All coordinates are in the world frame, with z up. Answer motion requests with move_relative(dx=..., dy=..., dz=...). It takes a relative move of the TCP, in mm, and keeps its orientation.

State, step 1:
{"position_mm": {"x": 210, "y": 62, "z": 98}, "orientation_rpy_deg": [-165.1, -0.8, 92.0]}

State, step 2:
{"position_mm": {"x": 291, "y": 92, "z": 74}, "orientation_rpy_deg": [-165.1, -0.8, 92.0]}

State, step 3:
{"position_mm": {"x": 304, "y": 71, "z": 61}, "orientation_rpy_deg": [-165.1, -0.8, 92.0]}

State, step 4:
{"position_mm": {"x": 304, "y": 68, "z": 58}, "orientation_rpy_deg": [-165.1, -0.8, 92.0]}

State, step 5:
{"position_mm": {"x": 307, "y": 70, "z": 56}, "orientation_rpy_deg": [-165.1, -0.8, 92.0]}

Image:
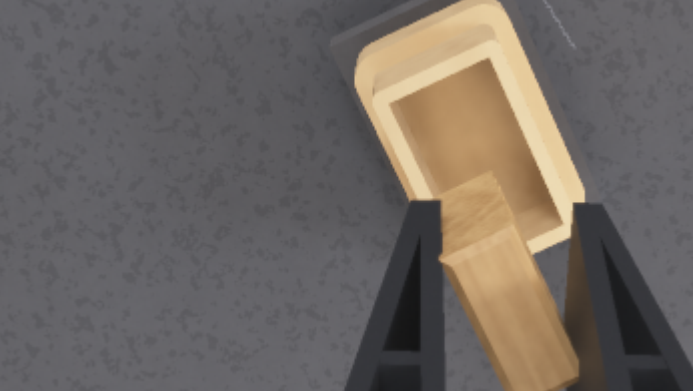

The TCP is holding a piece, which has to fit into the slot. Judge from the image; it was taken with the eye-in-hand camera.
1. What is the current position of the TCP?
{"x": 307, "y": 70, "z": 56}
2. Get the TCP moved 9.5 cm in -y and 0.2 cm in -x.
move_relative(dx=-2, dy=-95, dz=0)
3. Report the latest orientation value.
[-165.1, -0.8, 92.0]
